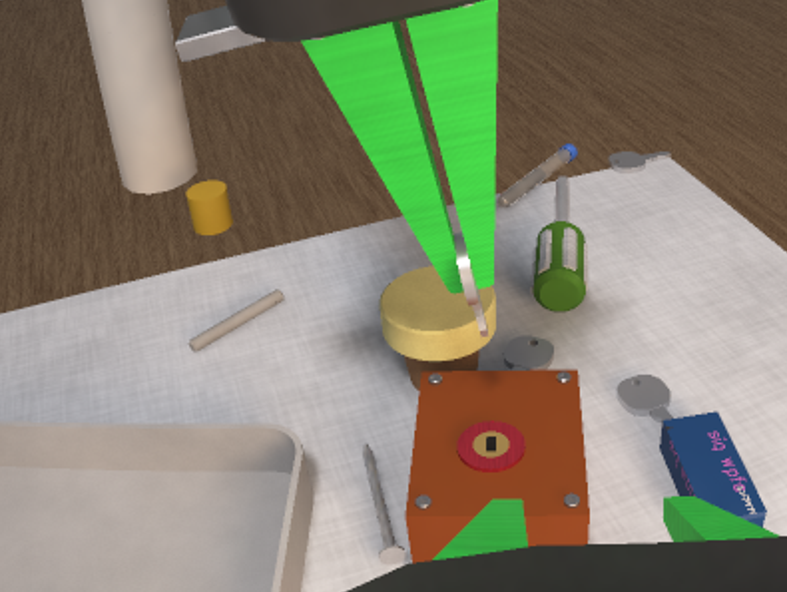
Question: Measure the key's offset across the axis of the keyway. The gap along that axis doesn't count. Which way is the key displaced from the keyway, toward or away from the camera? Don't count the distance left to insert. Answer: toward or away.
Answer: away
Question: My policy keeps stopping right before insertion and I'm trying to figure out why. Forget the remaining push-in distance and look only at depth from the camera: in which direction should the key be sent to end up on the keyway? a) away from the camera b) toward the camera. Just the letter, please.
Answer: b
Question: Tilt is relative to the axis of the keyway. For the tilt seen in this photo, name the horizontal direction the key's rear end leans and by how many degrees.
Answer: Left, 8.7°
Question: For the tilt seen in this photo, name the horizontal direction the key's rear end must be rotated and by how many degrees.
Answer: Right, 8.7°
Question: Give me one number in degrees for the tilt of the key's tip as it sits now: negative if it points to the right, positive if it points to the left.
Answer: -8.7°
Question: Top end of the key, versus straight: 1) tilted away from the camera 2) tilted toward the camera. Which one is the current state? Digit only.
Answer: 2
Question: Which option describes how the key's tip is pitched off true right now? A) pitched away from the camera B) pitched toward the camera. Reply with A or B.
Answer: A
